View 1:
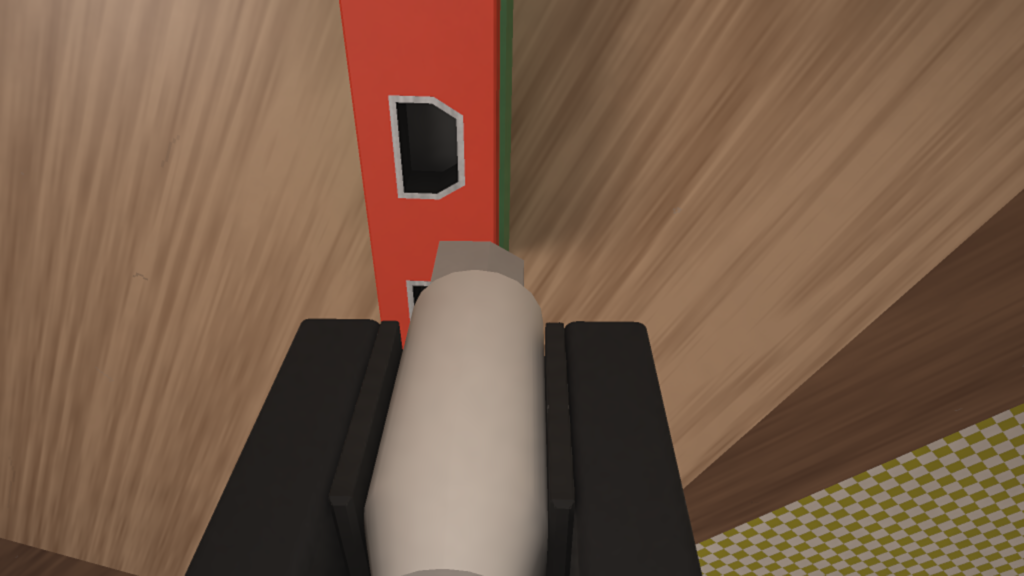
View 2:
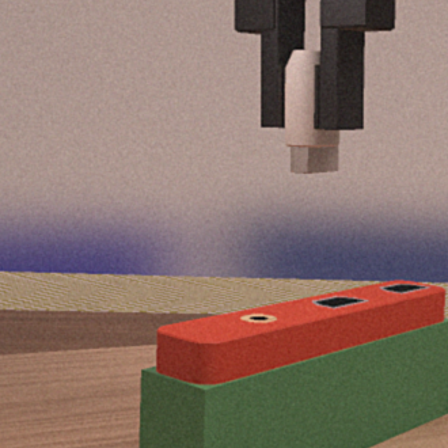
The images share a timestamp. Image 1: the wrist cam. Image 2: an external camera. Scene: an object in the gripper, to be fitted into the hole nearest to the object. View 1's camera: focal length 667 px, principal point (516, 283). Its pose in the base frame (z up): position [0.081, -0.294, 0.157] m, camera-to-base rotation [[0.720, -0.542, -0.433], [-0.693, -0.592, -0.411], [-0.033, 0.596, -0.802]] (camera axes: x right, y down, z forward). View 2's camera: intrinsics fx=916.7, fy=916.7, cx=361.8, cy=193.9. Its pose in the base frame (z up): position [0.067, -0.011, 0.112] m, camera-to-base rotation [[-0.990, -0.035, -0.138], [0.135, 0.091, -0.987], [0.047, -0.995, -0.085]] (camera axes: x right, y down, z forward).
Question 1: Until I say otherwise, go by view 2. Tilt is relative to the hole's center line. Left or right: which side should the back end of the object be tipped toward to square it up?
Right

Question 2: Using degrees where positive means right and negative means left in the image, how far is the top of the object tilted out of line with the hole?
-1.8°

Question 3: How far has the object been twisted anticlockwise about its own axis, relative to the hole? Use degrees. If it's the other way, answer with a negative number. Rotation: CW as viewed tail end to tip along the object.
1.4

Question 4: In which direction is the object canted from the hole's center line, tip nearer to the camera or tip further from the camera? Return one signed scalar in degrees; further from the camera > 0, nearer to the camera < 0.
1.1

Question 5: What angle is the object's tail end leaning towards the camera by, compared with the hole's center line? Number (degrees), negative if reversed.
1.1

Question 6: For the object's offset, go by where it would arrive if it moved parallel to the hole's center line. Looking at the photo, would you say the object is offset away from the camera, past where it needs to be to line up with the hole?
Yes

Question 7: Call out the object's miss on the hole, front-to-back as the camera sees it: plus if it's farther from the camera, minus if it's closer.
+7.3 mm

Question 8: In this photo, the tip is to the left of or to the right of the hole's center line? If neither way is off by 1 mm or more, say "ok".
Left

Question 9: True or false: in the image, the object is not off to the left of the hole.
False
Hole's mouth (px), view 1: (428, 150)
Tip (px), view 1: (484, 299)
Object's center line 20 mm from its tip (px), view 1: (471, 418)
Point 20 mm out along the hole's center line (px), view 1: (410, 207)
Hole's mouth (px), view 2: (338, 301)
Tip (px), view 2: (312, 171)
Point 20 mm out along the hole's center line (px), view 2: (340, 243)
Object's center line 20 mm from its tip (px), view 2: (312, 113)
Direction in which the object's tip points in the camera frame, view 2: [-0.02, 0.99, 0.10]
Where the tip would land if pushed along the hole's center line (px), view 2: (306, 296)
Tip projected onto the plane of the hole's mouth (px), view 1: (501, 146)

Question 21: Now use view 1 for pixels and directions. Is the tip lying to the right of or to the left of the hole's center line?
Right

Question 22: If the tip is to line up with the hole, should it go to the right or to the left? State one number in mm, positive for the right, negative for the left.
-12.4

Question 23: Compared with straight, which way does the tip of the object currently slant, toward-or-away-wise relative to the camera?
Away from the camera

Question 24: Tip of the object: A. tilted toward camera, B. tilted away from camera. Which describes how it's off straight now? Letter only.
B

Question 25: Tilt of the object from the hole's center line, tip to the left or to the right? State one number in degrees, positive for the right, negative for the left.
-0.3
